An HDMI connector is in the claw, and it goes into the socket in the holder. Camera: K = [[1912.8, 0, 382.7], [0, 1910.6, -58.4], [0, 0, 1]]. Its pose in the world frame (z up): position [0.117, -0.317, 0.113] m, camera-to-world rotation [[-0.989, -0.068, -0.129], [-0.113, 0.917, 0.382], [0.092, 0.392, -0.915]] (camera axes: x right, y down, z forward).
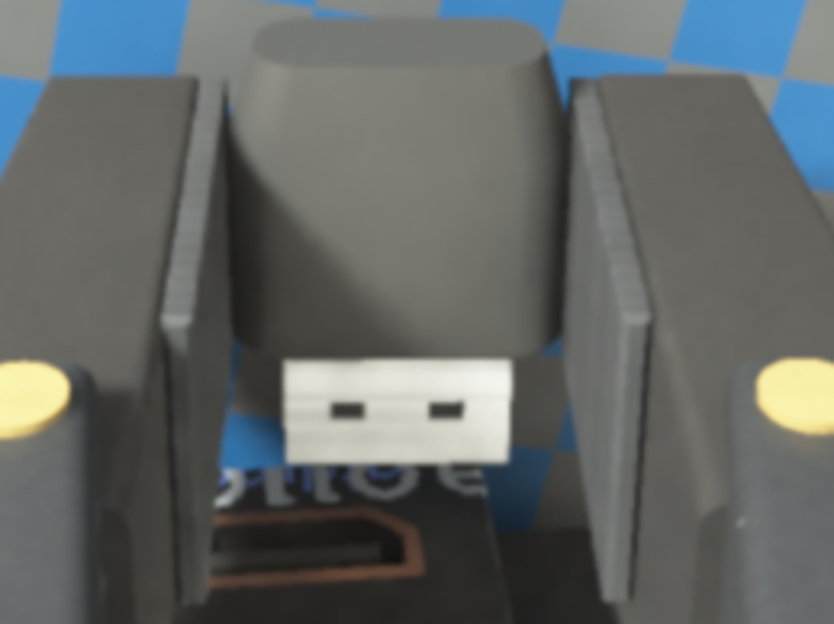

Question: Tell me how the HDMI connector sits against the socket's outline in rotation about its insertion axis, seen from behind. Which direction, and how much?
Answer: Clockwise, 4.6 degrees
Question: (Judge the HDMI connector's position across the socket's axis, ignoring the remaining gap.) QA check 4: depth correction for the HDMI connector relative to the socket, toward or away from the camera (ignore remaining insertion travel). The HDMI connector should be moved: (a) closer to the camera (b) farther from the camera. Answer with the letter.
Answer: a
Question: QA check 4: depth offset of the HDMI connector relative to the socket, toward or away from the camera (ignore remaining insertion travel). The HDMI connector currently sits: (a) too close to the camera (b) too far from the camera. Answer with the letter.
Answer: b
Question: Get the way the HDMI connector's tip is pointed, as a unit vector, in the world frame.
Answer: [-0.11, 0.99, 0.00]
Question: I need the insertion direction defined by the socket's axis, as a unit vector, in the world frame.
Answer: [-0.11, 0.99, 0.00]
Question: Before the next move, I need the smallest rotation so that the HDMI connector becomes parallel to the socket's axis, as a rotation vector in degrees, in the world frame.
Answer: [0, 0, 0]
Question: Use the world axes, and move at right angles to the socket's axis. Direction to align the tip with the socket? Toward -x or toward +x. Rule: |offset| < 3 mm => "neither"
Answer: +x
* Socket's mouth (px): (293, 546)
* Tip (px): (396, 443)
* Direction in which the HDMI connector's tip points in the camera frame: [0.00, 0.92, 0.39]
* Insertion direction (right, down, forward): [0.00, 0.92, 0.39]
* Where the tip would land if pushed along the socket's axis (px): (395, 520)
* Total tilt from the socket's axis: 0.0 deg
